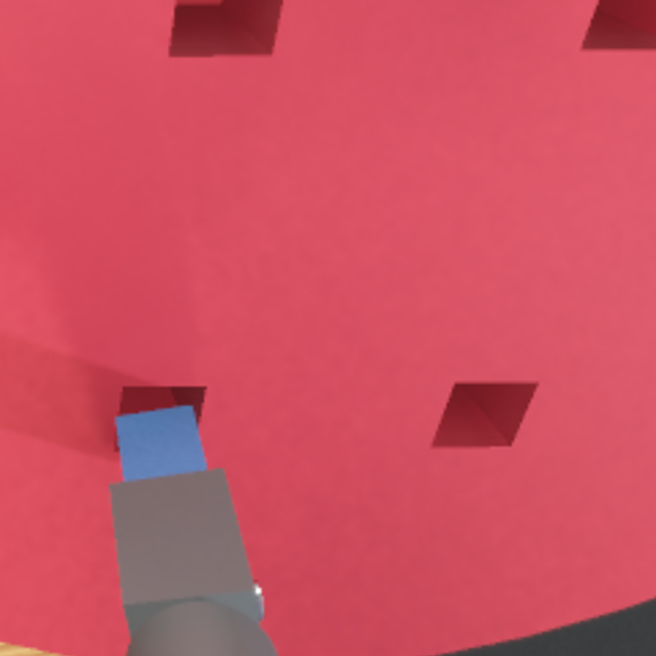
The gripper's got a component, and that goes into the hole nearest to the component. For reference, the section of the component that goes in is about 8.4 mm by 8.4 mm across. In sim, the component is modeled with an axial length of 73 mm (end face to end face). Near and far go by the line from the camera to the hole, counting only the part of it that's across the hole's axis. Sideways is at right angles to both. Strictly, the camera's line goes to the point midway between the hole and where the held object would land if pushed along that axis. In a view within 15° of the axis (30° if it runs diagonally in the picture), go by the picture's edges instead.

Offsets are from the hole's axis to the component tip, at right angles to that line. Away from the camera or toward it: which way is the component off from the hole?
away
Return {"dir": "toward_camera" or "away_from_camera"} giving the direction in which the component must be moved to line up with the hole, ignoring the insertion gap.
{"dir": "toward_camera"}
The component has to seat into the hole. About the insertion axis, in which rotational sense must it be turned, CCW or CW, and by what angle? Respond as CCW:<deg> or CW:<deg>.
CW:15
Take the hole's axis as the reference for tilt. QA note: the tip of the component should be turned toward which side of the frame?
Left
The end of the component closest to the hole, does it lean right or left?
It leans right.
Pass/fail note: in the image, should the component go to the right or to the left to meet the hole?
To the right
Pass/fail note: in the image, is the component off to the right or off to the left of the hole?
Off to the left
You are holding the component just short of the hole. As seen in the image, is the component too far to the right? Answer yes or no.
No
